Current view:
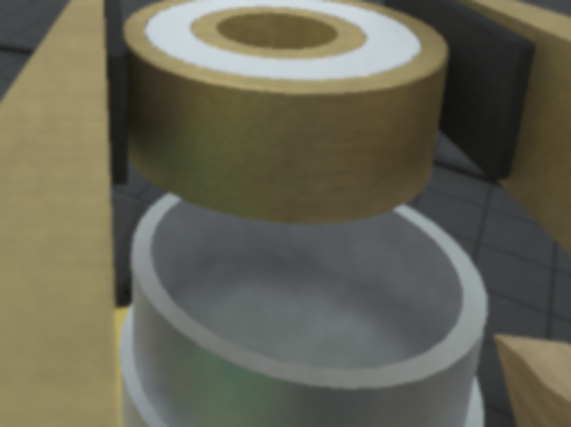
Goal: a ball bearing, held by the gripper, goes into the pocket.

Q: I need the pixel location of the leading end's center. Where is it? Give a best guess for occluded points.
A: x=268, y=138
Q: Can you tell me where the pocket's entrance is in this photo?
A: x=297, y=254
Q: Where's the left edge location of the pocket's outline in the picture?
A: x=154, y=231
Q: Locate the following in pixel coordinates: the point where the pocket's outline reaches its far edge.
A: x=300, y=180
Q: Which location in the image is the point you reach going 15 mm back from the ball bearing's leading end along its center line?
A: x=275, y=39
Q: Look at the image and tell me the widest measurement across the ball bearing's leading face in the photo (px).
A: 310 px
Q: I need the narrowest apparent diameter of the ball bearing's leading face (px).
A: 137 px
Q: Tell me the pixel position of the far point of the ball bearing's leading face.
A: x=275, y=83
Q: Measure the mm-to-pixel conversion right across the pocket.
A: 7.3
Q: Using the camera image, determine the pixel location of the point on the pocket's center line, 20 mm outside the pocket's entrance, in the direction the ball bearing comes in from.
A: x=308, y=128
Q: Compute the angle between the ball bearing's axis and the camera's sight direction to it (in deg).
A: 63°
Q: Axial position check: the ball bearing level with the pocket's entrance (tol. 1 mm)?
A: No
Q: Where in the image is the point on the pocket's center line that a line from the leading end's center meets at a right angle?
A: x=306, y=152
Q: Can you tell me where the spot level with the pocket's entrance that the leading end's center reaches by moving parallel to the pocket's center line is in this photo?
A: x=262, y=237
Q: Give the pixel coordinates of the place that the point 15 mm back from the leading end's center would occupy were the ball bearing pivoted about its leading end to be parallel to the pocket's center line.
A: x=275, y=39
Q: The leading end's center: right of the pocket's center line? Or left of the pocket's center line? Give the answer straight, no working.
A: Left
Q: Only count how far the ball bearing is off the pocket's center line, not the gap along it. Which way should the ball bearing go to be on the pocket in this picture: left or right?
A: right
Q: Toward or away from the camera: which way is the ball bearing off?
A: Away from the camera
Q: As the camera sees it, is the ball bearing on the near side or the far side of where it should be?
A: the far side
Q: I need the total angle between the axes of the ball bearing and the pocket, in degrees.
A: 0°
